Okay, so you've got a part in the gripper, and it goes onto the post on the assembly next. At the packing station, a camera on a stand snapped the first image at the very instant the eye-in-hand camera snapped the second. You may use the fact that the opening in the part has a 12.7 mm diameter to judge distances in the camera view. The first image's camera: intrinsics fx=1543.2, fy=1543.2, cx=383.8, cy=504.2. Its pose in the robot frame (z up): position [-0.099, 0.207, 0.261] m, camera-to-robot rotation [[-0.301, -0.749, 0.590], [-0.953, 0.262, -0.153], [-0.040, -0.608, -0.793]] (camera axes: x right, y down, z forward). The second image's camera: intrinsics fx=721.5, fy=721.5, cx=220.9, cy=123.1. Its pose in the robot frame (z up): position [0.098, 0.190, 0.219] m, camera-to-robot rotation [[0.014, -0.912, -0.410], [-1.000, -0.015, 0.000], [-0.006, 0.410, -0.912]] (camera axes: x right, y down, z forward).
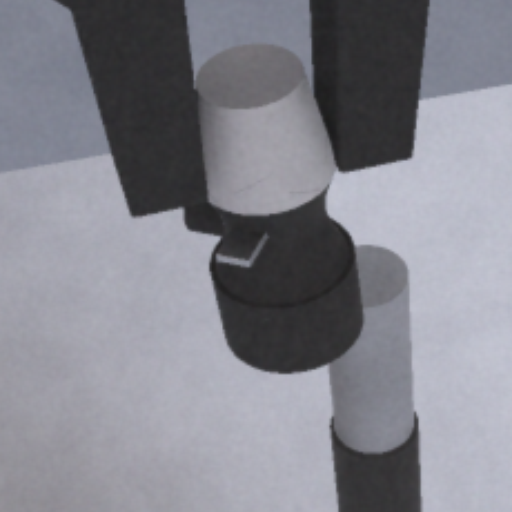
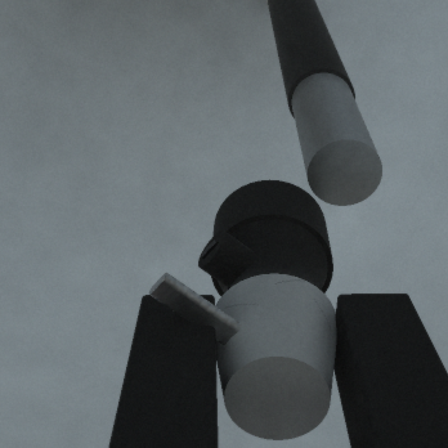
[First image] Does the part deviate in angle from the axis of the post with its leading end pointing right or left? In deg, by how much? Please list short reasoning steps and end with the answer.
Leading end at x=294, y=324
30 mm back along its center line: x=259, y=130
If it were straight, that would be at x=271, y=135
The difference has a component of 11.6 px left
At about 9.01 px/mm, that's 11.6 / 9.01 = 1.3 mm
Its back end leans asin(1.3 / 30) = 2° that way, so its leading end points right
So: Right, 2°
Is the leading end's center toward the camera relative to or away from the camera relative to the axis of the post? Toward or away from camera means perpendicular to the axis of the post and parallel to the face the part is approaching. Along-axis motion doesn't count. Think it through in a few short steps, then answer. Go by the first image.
The first image: leading end at x=294, y=324, post at x=363, y=275
The second image: leading end at x=269, y=229, post at x=344, y=173
Let g be the gap along the axis, d the offset away from the first image's camera, and s the offset to the right in the first image
s ≈ -9.6 mm
In the first image it looks -5.5 mm out along the axis: 0.72 g + 0.69 d + 0.02 s = -5.5
In the second image it looks 5.1 mm out along the axis: 0.49 g - 0.73 d + 0.47 s = 5.1
Solving: g = 3.2 mm, d = -11.0 mm
So: Toward
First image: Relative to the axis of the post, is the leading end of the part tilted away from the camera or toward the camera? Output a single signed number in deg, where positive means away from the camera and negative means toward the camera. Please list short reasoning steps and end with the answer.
If it were straight, the part would be seen about 44° from end-on
It's seen about 47° from end-on
Its back end leans 47 - 44 = 3° away from the camera, so its leading end points toward the camera
So: -3
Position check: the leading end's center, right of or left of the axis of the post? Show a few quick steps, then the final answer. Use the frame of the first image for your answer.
Leading end at x=294, y=324, post at x=363, y=275
Gap along the axis ≈ 3.2 mm
Pushed straight on, it lands at x=296, y=342
Its miss has a component of 73.4 px left
Scale that way ≈ 7.69 px/mm
Offset = 73.4 / 7.69 = 9.5 mm
So: Left
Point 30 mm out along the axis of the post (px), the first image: x=351, y=89
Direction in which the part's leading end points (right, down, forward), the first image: [0.09, 0.63, 0.77]
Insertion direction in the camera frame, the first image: [0.04, 0.61, 0.79]
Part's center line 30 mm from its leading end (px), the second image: x=275, y=355
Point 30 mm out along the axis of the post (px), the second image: x=382, y=291
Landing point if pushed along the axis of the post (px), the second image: x=268, y=218
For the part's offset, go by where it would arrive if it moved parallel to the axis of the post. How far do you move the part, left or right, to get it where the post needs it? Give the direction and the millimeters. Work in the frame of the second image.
13.3 mm right
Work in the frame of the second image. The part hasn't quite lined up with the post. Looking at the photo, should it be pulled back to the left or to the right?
It should be pulled back to the right.
